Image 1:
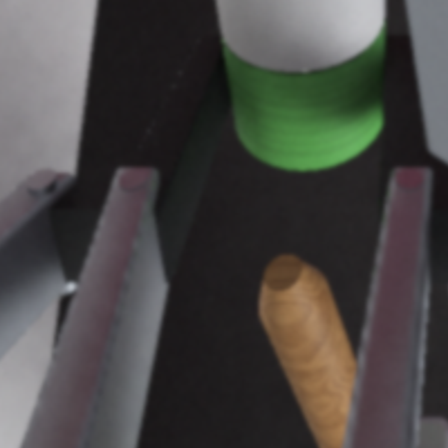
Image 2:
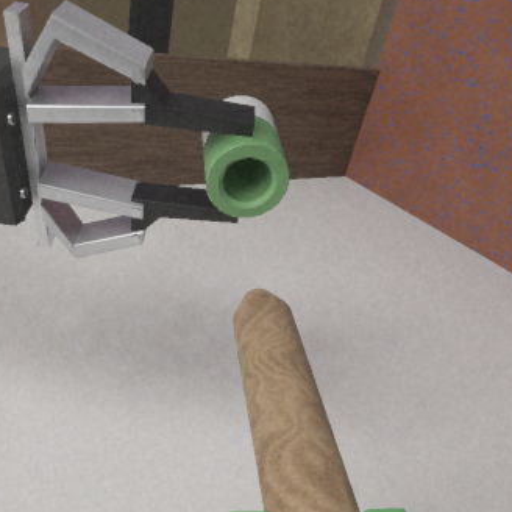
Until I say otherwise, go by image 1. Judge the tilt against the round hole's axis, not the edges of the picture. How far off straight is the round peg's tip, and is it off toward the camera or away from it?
2°, away from the camera
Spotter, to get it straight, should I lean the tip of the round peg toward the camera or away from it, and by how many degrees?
Toward the camera, 2°
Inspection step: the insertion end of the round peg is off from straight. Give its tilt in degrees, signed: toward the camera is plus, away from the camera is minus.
-2°
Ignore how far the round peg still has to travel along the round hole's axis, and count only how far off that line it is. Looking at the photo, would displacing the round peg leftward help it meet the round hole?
No
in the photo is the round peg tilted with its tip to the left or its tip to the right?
left
